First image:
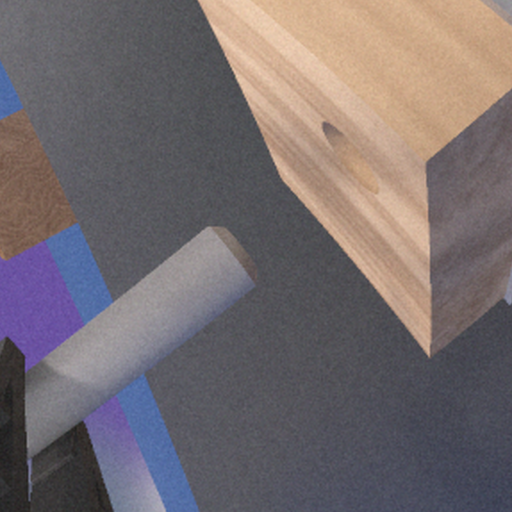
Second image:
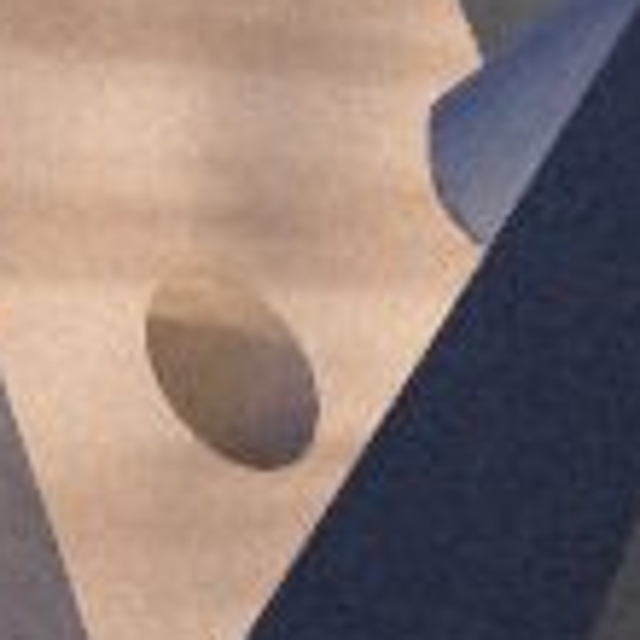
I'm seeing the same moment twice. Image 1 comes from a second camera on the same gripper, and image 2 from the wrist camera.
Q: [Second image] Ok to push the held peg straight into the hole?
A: Yes. It's lined up and straight, so slide it straight in.

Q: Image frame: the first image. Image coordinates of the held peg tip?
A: (241, 248)

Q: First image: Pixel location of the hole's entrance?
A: (350, 157)

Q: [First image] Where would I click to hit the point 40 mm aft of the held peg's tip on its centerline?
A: (33, 412)

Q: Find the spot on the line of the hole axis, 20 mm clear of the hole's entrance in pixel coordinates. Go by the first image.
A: (247, 241)

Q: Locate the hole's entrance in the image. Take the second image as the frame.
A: (233, 368)

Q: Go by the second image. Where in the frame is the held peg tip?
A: (480, 193)

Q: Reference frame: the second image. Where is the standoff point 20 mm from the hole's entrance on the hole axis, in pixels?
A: (468, 211)

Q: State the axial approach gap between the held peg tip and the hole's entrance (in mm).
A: 21.3 mm

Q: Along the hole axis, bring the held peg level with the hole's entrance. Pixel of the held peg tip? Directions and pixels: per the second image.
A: (229, 362)

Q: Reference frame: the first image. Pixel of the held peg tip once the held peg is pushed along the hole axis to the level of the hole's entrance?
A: (351, 159)
